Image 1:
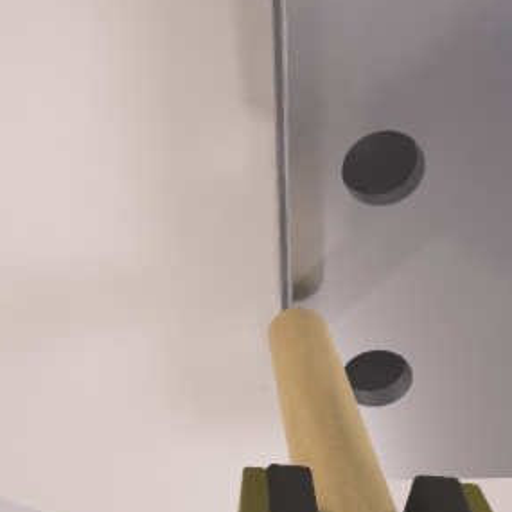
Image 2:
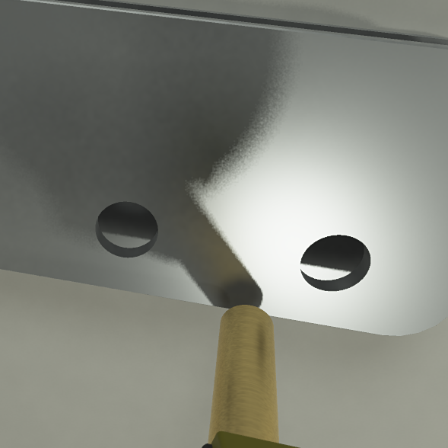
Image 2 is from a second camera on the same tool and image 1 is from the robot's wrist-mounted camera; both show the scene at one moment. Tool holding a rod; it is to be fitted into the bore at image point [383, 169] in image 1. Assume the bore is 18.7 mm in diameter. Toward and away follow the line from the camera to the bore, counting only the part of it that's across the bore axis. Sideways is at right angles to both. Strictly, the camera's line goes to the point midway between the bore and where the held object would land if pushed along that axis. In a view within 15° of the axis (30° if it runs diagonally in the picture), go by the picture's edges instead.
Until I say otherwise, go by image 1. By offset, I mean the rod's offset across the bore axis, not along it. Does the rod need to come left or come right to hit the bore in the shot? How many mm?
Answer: Right, 32 mm
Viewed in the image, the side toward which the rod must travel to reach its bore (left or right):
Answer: Right
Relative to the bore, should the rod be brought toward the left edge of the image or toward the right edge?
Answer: It should be brought toward the right edge.
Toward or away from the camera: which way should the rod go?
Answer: Toward the camera
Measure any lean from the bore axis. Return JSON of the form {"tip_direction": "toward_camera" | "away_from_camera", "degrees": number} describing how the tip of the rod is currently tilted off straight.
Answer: {"tip_direction": "away_from_camera", "degrees": 7}
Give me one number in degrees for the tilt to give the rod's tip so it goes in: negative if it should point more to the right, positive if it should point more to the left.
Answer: -2°
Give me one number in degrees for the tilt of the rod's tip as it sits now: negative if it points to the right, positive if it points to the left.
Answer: +2°
